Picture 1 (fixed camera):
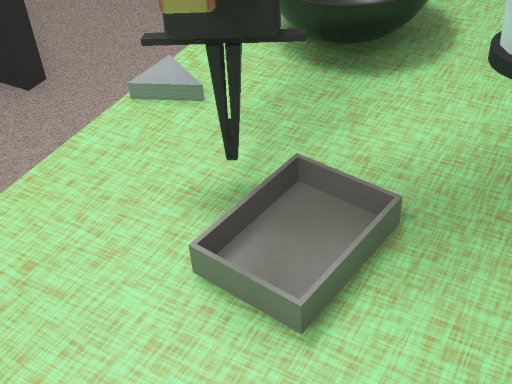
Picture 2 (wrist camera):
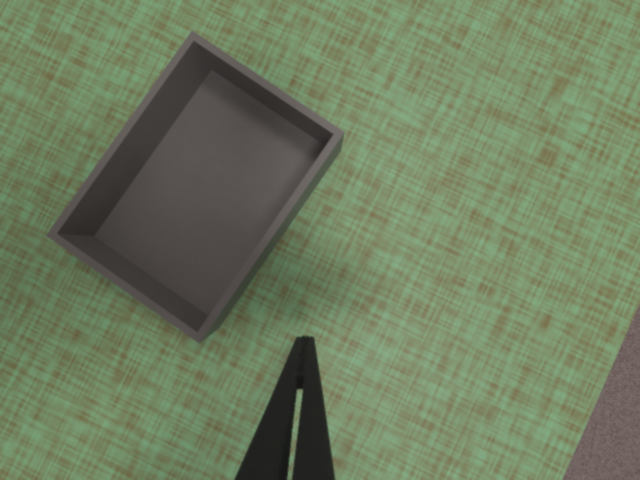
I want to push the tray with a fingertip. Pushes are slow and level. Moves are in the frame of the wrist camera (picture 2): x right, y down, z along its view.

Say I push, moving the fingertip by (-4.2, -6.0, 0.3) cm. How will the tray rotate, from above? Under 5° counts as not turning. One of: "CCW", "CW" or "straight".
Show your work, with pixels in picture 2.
The push goes from (305, 341) to (226, 225).
In picture 2, it goes mostly up.
The center of mass is at (209, 191). Projected to the push's height, it's at (200, 186).
The push's line passes through the center of mass.
Pushing up, through the center of mass, slides it with almost no turn.
Answer: straight

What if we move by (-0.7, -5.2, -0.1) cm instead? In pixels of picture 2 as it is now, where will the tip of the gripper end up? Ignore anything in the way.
(292, 240)
